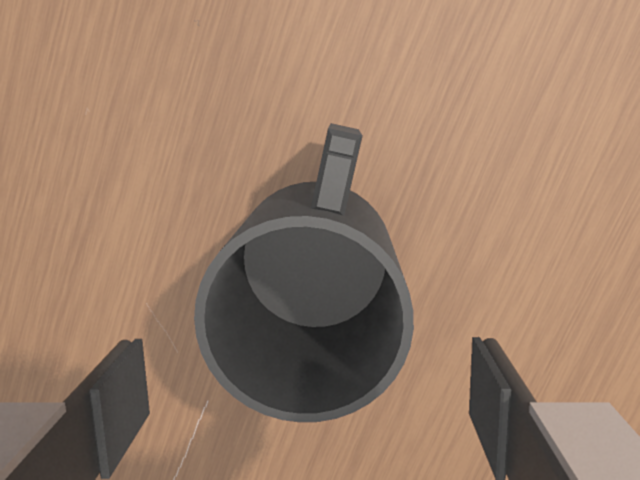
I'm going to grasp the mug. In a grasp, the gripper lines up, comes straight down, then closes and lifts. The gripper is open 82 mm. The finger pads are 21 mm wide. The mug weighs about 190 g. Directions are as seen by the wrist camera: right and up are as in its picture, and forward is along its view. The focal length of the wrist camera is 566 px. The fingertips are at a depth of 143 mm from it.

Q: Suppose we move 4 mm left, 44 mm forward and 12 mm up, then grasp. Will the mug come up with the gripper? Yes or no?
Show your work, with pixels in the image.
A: Open fingertips: (176, 308) and (423, 306)
Their height above the table: 86 mm
Way in: clear.
Between the pads: nothing. They close 2 mm short of it.
Answer: No

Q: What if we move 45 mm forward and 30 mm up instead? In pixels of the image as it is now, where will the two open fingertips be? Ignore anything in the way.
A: (187, 256) and (433, 253)

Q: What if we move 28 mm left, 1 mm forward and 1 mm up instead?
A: (40, 370) and (357, 369)
